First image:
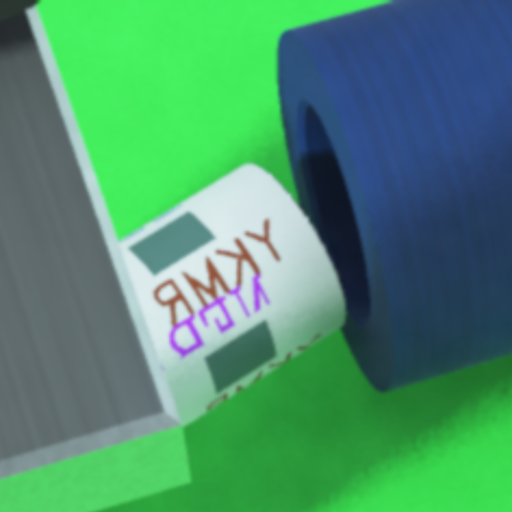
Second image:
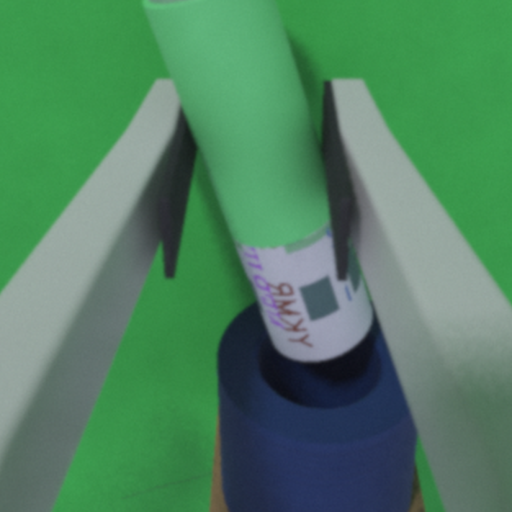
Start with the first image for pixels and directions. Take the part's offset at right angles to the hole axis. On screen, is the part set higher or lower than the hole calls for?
lower
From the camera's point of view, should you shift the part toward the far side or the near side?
The near side
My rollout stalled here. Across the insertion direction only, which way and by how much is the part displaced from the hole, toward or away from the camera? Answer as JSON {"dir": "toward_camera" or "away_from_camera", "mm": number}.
{"dir": "away_from_camera", "mm": 4}
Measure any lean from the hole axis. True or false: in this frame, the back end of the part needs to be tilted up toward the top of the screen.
True
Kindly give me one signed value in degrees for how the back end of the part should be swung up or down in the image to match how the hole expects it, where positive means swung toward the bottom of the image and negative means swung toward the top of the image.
-14.7°
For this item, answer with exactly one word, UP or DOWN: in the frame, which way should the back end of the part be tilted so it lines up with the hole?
UP
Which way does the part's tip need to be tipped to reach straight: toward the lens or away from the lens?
Toward the lens, by 8.2°.
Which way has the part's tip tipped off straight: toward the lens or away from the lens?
Away from the lens, by 8.2°.
